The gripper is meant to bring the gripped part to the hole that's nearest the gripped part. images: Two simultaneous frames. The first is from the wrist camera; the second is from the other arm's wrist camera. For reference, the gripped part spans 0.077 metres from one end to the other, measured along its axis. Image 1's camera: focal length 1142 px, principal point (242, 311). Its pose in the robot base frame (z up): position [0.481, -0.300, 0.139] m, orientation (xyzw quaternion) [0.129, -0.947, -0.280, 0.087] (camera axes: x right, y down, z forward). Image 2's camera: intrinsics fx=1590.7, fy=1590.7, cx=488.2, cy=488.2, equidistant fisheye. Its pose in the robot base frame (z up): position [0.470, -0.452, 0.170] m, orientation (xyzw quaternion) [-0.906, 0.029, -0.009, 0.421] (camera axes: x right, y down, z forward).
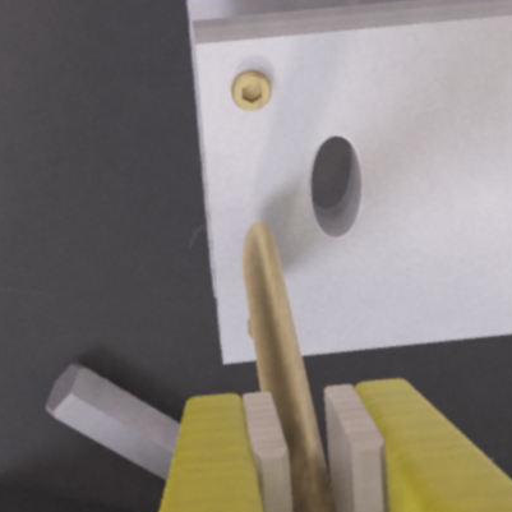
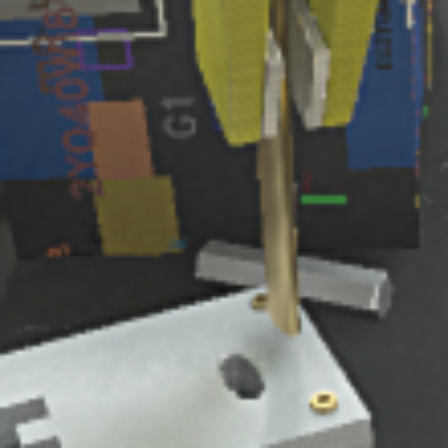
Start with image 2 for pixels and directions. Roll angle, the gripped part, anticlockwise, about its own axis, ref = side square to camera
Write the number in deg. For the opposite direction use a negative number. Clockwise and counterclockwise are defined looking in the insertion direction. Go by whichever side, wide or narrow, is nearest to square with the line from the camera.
15.8

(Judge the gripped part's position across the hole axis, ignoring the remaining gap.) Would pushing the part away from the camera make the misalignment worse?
Yes

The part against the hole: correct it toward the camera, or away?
toward the camera

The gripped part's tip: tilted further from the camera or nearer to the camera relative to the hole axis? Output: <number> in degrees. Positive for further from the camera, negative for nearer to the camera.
4.1

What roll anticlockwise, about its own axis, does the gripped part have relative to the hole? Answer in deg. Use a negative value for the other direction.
-0.5

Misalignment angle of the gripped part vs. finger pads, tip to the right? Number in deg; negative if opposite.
0.0
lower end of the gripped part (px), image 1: (260, 265)
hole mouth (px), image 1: (336, 189)
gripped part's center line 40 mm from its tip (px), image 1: (301, 478)
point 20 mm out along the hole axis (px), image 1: (368, 281)
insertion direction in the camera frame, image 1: [-0.09, -0.55, 0.83]
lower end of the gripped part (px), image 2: (284, 317)
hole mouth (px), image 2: (241, 374)
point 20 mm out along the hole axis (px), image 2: (228, 268)
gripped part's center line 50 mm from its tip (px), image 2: (270, 43)
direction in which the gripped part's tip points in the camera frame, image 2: [-0.04, 0.72, 0.69]
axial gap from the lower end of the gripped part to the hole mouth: 4.1 mm
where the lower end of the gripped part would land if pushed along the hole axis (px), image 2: (286, 338)
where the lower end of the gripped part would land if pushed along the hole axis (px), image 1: (257, 247)
